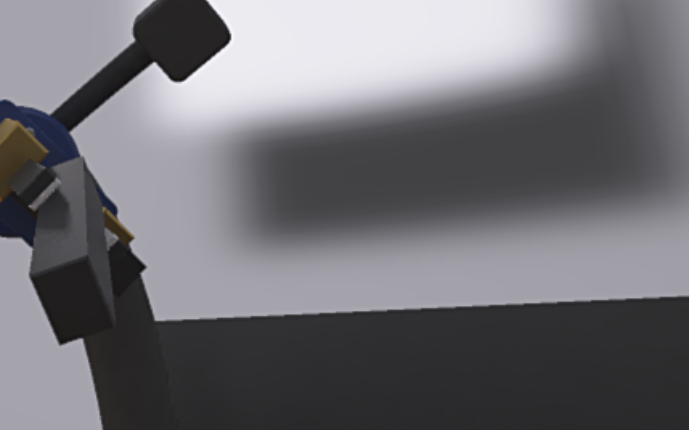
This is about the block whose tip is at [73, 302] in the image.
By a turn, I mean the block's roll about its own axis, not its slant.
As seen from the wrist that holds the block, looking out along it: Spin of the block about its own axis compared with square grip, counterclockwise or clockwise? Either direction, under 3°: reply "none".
counterclockwise
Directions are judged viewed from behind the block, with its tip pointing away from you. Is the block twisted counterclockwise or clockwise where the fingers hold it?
counterclockwise
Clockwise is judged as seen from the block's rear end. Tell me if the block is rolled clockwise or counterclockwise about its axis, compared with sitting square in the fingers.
counterclockwise
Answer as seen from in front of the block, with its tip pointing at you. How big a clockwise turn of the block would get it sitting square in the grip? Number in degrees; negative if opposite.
-23
